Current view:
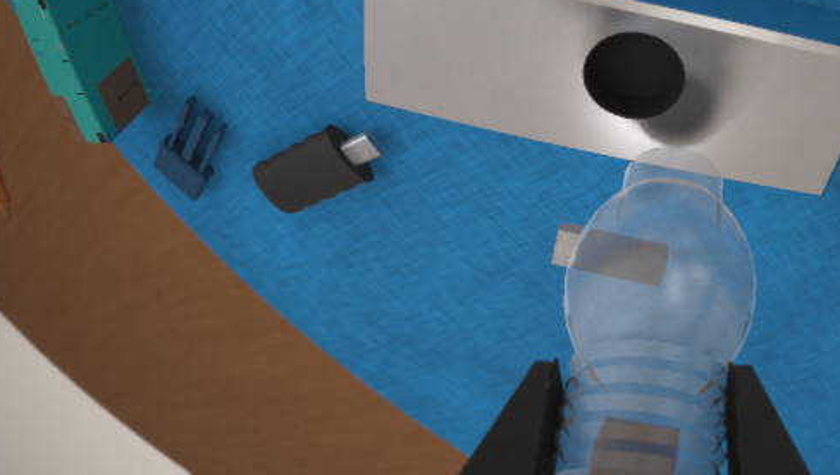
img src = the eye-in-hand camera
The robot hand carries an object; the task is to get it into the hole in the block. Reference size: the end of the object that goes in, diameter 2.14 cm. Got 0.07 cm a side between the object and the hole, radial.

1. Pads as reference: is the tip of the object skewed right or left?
Right

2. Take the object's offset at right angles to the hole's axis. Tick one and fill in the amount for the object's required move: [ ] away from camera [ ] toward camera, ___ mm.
Toward camera, 16.6 mm

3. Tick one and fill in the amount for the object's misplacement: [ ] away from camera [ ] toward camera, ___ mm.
Away from camera, 16.6 mm

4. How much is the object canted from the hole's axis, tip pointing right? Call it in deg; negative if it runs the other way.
+3

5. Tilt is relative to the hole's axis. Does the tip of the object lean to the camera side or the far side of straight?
It leans to the camera side, by 7°.

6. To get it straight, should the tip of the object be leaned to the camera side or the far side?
Lean it 7° to the far side.
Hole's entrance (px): (633, 77)
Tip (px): (673, 179)
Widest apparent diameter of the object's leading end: 93 px
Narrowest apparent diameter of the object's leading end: 62 px
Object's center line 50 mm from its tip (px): (647, 390)
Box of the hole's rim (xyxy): [582, 31, 685, 119]
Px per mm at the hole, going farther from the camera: 3.8
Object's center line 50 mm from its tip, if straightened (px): (665, 374)
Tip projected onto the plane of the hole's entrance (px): (675, 141)
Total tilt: 8 degrees
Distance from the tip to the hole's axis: 19.8 mm
